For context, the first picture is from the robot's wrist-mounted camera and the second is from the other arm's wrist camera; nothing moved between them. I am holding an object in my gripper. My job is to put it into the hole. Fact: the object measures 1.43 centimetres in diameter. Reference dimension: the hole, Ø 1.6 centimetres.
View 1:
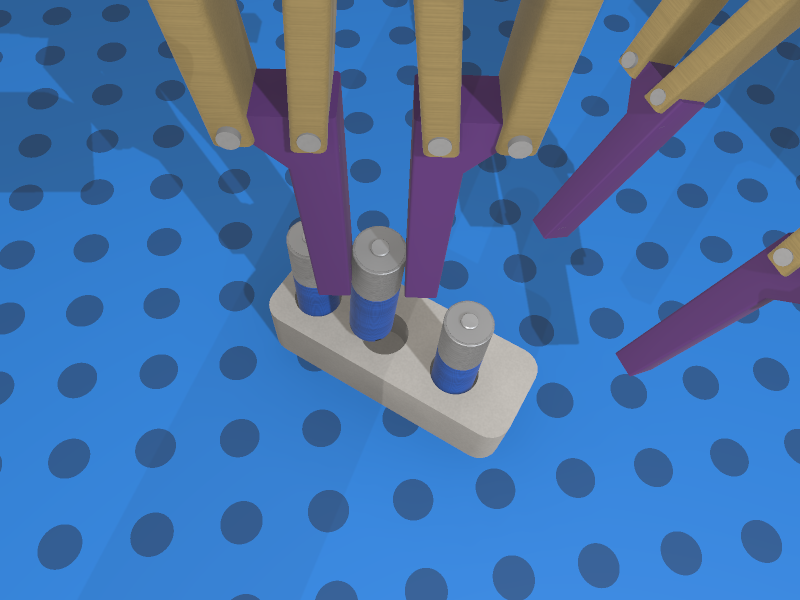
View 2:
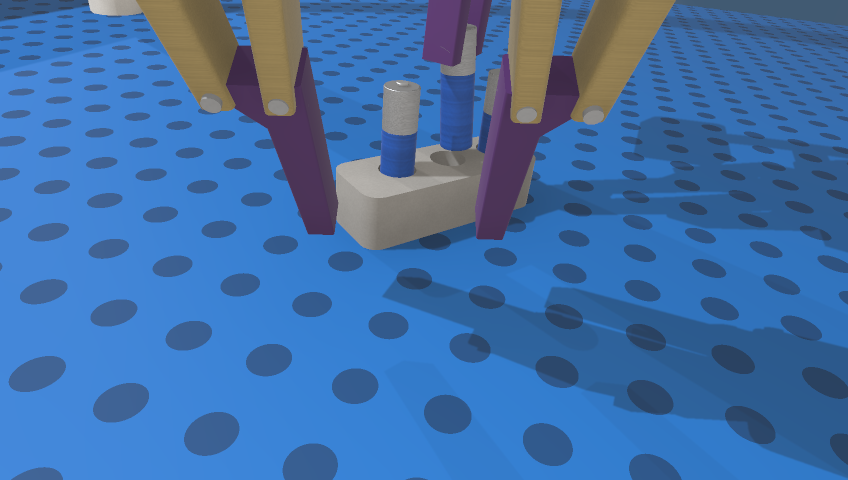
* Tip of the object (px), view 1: [371, 321]
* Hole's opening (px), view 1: [384, 332]
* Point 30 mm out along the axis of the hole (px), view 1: [387, 288]
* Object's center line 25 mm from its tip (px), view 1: [375, 289]
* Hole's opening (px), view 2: [447, 158]
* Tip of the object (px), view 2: [456, 145]
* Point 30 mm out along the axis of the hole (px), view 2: [455, 91]
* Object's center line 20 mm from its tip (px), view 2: [457, 101]
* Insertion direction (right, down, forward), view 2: [-0.08, 0.84, 0.54]
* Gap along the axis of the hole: 5.0 mm
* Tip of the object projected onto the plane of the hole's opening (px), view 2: [454, 155]
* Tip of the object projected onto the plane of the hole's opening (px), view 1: [371, 328]
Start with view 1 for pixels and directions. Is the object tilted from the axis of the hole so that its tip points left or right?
Left
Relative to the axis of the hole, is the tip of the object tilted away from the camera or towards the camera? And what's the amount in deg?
5° away
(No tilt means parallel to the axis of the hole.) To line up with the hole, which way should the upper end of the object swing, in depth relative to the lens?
Away from the lens
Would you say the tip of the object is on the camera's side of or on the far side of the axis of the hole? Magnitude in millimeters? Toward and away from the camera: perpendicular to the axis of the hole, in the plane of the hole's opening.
1.5 mm to the far side
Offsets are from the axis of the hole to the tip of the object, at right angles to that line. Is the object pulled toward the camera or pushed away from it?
pushed
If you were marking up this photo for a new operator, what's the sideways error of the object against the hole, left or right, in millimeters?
Left, 4.6 mm
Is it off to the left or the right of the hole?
left
